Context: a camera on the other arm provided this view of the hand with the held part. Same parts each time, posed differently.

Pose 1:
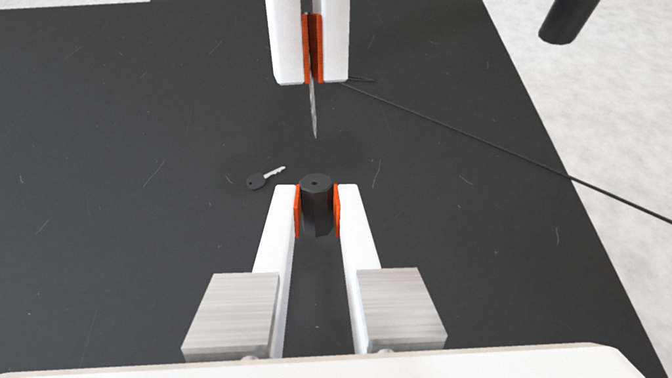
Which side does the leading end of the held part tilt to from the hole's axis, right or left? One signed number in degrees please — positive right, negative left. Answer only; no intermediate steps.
3
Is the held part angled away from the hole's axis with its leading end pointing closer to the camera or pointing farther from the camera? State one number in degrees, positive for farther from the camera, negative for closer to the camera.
-8
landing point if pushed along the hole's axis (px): [317, 182]
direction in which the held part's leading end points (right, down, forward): [0.05, 0.89, 0.46]
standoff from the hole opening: 29.9 mm

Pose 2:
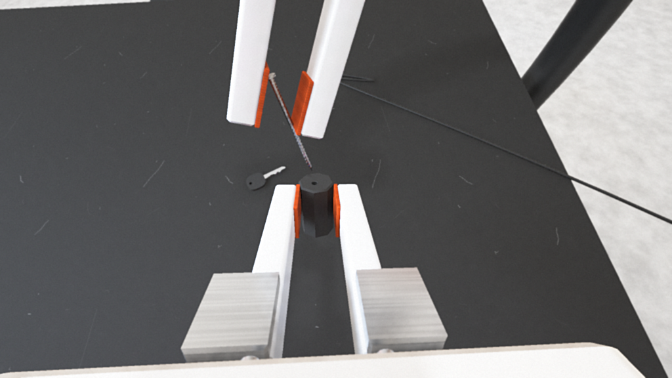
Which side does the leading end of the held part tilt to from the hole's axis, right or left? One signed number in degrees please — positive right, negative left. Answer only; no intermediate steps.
18
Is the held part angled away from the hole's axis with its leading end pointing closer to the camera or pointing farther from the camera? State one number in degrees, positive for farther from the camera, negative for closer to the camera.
3
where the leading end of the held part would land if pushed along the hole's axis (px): [312, 180]
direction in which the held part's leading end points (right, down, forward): [0.29, 0.73, 0.62]
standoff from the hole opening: 6.9 mm

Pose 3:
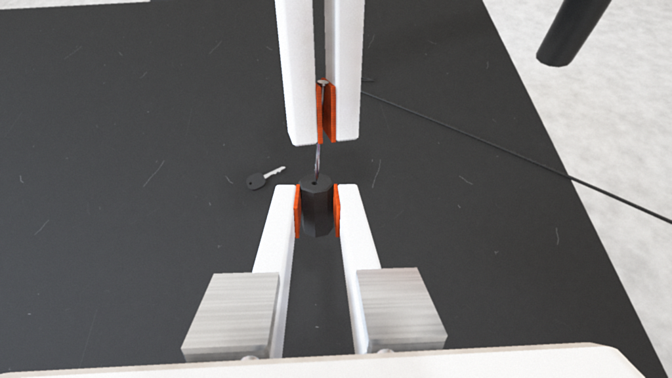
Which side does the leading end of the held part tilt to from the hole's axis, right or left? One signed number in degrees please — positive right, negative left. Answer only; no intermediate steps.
-5
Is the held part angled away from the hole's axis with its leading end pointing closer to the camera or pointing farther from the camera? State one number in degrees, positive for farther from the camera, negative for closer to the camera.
3
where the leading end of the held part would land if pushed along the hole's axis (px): [316, 184]
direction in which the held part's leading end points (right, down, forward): [-0.10, 0.78, 0.61]
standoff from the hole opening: 2.3 mm

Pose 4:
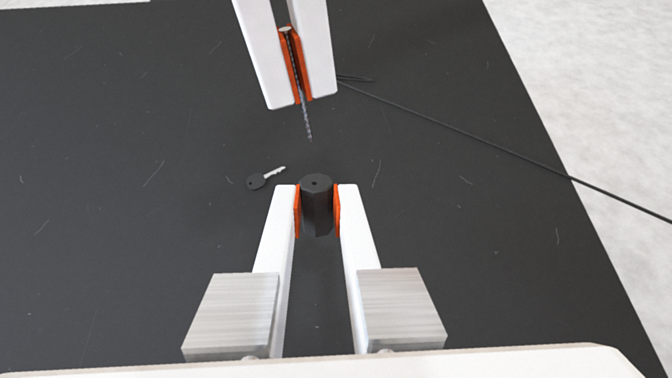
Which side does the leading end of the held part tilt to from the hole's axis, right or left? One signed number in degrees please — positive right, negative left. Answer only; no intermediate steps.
9
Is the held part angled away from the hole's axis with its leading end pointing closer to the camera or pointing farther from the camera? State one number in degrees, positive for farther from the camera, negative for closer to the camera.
10
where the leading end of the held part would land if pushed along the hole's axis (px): [313, 180]
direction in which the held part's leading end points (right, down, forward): [0.13, 0.68, 0.72]
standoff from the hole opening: 26.0 mm

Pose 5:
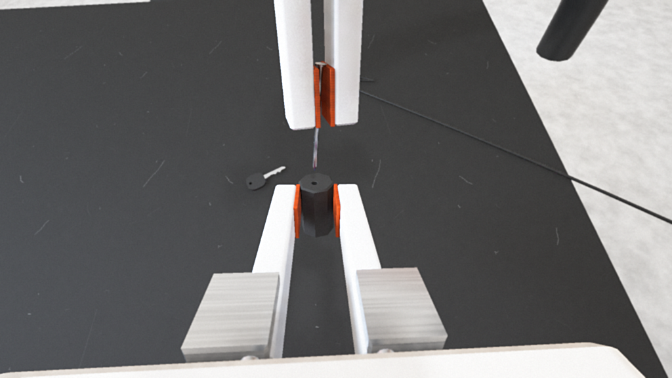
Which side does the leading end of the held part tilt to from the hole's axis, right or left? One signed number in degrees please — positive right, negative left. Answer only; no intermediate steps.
-5
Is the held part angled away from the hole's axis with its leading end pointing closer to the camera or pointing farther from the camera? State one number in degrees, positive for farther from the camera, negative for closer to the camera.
-1
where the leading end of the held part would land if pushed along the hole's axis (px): [314, 183]
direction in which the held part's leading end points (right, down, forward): [-0.10, 0.82, 0.56]
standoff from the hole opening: 9.3 mm

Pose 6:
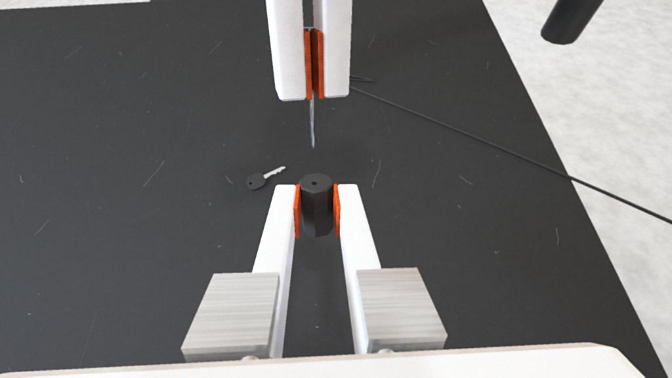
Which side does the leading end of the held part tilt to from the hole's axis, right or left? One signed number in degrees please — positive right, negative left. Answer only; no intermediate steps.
0
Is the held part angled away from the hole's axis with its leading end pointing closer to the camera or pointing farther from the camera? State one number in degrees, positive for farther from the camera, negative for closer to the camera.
0
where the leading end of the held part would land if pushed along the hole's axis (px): [314, 183]
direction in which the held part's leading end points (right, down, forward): [-0.01, 0.82, 0.58]
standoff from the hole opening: 24.1 mm

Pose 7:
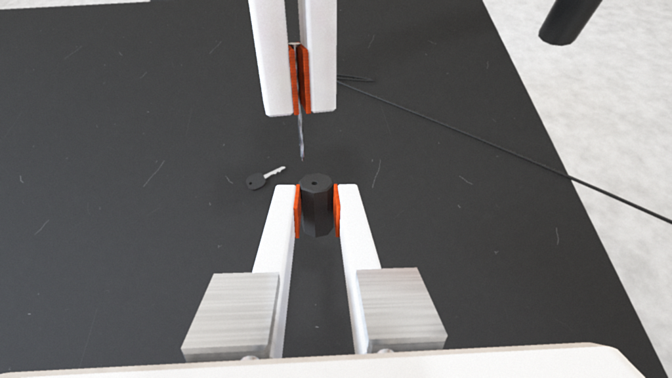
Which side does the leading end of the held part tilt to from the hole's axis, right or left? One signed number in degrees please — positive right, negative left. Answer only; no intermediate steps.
0
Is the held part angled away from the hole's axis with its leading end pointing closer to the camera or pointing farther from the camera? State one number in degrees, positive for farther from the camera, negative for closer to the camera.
0
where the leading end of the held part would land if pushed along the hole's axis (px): [304, 186]
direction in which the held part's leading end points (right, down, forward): [-0.01, 0.81, 0.58]
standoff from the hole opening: 18.3 mm
